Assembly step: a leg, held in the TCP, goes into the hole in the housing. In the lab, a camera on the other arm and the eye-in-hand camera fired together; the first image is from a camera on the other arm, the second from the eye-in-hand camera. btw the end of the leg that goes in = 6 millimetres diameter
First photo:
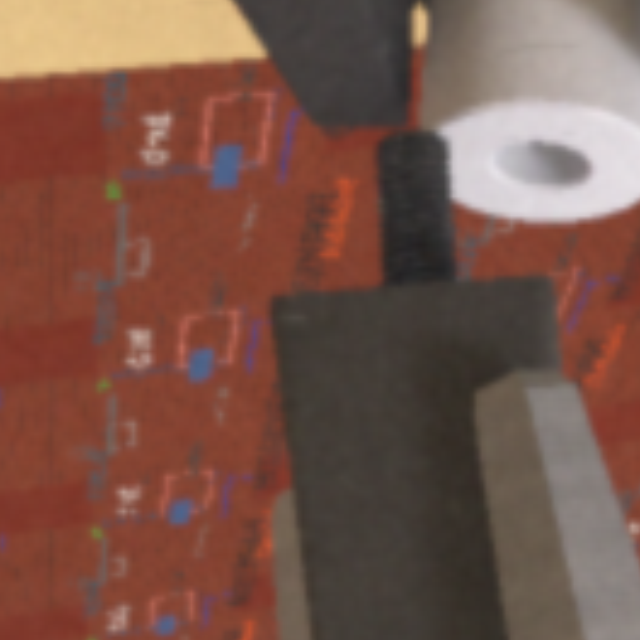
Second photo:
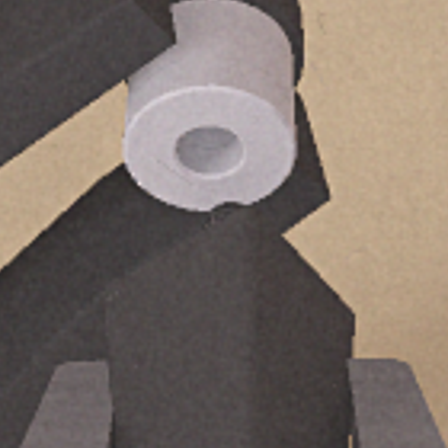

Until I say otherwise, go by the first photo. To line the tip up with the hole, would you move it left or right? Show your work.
Tip at [412, 143], hole at [540, 167]
Gap along the axis ≈ 0.5 mm
Pushed straight in, it lands at [412, 137]
Its miss has a component of 129.3 px left
Scale that way ≈ 12.77 px/mm
Offset = 129.3 / 12.77 = 10.1 mm
Final answer: right
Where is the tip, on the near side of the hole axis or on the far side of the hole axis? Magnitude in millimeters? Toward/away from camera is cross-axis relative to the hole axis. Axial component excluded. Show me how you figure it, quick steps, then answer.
The first photo: tip at [412, 143], hole at [540, 167]
The second photo: tip at [230, 220], hole at [209, 153]
Let g be the gap along the axis, d the offset away from the first photo's camera, and s the offset to the right in the first photo
s ≈ -10.1 mm
In the first photo it looks -1.3 mm out along the axis: 0.88 g + 0.47 d + 0.02 s = -1.3
In the second photo it looks 2.6 mm across the axis (right is positive): 0.84 d - 0.54 s = 2.6
Solving: g = 0.6 mm, d = -3.4 mm
Final answer: 3.4 mm to the near side
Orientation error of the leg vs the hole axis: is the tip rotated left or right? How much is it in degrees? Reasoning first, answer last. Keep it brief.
Tip at [412, 143]
30 mm back along its center line: [434, 521]
If it were straight, that would be at [384, 512]
The difference has a component of 49.4 px right
At about 13.82 px/mm, that's 49.4 / 13.82 = 3.6 mm
Its back end leans asin(3.6 / 30) = 7° that way, so its tip points left
Final answer: 7° left
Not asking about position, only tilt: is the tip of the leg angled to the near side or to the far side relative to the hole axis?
near side
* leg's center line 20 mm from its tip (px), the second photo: [231, 336]
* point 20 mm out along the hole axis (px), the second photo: [206, 286]
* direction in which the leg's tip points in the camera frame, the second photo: [-0.05, -0.55, 0.84]
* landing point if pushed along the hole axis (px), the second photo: [230, 216]
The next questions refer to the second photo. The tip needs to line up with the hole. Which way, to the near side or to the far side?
near side
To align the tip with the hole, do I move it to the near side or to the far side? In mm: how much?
10.4 mm to the near side
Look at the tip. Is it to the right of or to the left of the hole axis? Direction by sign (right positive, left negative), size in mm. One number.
2.5
